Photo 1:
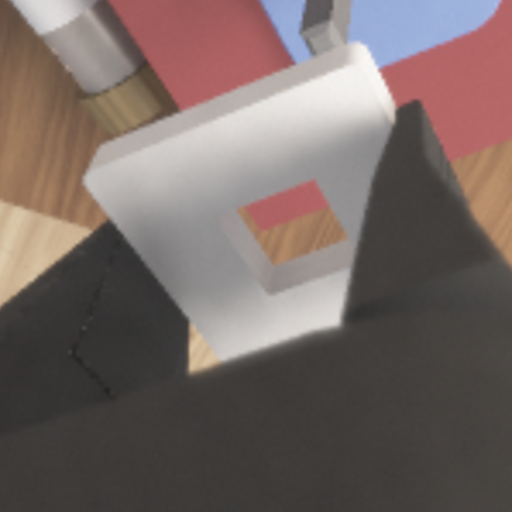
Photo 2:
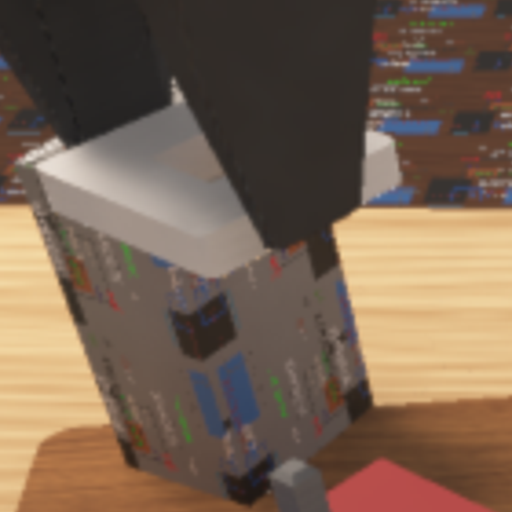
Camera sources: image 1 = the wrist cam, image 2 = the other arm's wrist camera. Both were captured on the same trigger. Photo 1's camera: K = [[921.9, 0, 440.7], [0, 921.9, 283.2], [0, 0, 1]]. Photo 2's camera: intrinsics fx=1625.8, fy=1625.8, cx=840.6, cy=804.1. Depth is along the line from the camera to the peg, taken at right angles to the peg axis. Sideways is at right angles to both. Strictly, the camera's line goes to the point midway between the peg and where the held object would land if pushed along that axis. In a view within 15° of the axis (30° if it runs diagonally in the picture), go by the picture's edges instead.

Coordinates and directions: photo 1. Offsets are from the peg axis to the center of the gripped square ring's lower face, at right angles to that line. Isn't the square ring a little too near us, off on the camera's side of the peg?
No
